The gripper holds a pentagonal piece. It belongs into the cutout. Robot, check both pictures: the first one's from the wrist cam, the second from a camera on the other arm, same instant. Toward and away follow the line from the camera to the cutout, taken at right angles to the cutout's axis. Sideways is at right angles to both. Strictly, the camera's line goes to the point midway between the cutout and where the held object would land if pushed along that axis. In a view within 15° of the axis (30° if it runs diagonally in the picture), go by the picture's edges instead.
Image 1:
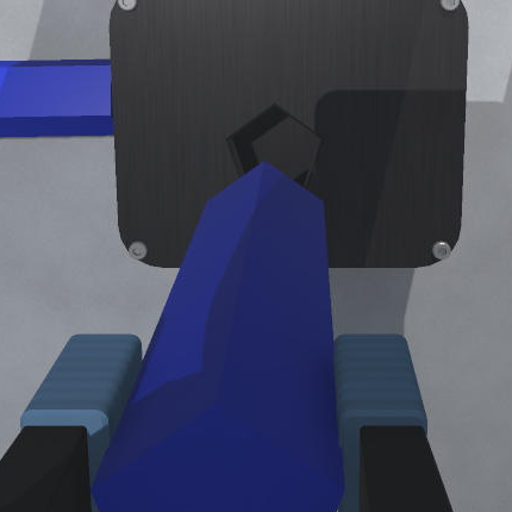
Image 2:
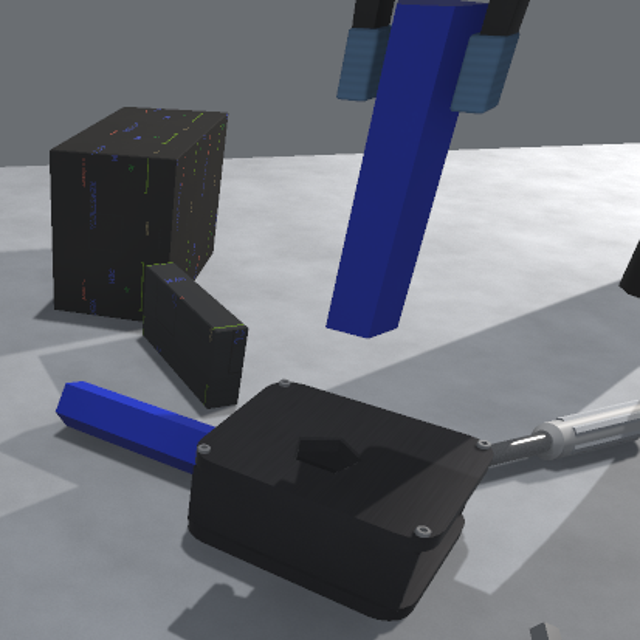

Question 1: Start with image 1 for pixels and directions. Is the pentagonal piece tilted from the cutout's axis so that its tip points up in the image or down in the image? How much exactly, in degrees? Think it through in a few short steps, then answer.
Tip at [265, 219]
50 mm back along its center line: [247, 333]
If it were straight, that would be at [247, 333]
The difference has a component of 0.0 px down in the image
At about 6.33 px/mm, that's 0.0 / 6.33 = 0.0 mm
Its rear end leans asin(0.0 / 50) = 0° that way
=> 0°
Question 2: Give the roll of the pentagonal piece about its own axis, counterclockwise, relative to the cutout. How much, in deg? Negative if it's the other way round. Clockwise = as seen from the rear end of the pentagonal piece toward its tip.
0
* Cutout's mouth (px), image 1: [275, 154]
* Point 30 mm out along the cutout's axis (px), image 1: [270, 185]
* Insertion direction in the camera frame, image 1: [0.00, -0.18, 0.98]
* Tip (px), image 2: [358, 323]
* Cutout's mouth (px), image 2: [326, 452]
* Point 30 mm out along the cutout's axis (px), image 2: [343, 383]
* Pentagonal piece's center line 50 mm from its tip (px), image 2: [398, 163]
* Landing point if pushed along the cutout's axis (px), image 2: [326, 453]
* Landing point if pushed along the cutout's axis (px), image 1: [275, 156]
